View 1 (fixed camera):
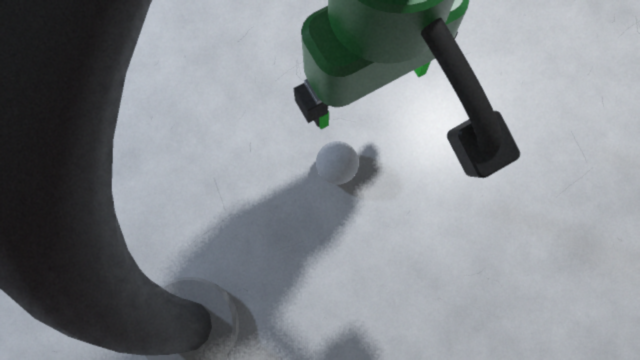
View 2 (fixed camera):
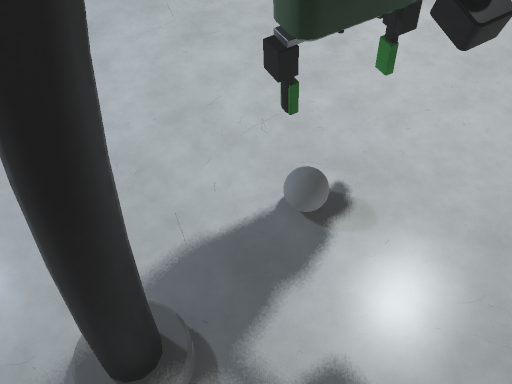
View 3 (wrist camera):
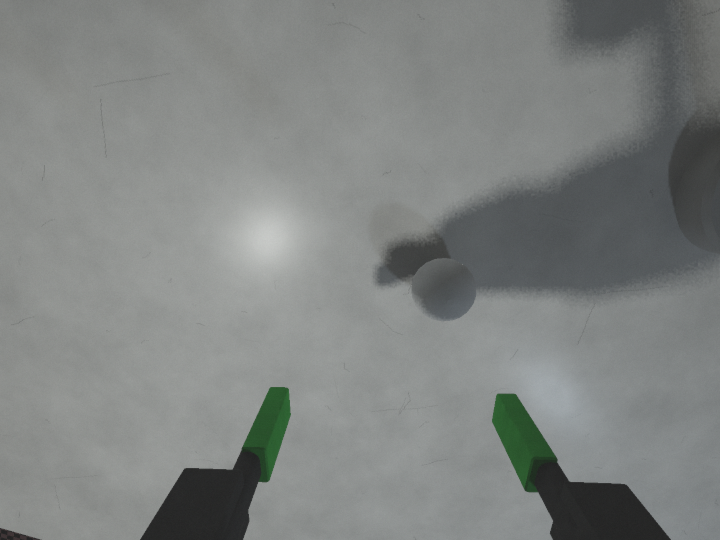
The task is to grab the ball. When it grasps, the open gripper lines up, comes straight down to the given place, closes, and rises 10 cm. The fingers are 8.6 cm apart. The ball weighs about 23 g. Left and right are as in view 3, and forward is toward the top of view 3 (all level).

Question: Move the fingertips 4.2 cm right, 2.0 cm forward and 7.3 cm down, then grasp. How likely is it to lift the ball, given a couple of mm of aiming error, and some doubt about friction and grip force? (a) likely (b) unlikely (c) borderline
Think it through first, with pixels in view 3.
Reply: Open fingertips: (382, 293) and (522, 296)
Their height above the table: 3.5 cm
Way in: clear.
The fingers overlap it by 0.6 cm from their tips.
They meet a corner or a slope.
That's too steep for friction to hold.
Answer: b
